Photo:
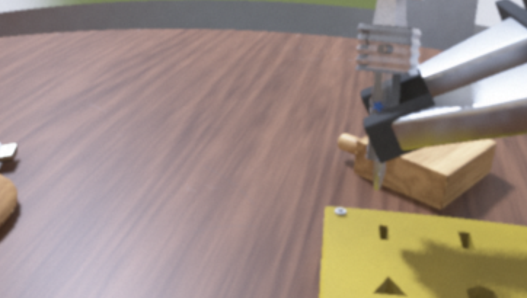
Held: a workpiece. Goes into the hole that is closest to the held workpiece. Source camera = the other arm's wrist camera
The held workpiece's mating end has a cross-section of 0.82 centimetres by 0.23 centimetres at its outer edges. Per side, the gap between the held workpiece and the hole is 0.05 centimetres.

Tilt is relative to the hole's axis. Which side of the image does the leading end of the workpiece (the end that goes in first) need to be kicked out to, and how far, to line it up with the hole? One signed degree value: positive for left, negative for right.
2°

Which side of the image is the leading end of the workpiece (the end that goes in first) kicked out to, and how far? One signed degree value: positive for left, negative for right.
-2°

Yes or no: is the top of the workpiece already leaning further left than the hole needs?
yes

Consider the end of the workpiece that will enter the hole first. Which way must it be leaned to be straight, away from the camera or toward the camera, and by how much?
Away from the camera, 13°

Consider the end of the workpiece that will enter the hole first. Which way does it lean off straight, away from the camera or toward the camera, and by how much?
Toward the camera, 13°

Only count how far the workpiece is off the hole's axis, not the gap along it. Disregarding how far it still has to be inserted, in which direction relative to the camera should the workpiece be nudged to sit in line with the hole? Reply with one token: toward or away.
toward

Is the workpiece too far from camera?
Yes

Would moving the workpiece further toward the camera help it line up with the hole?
Yes

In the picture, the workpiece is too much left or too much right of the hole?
Too much left
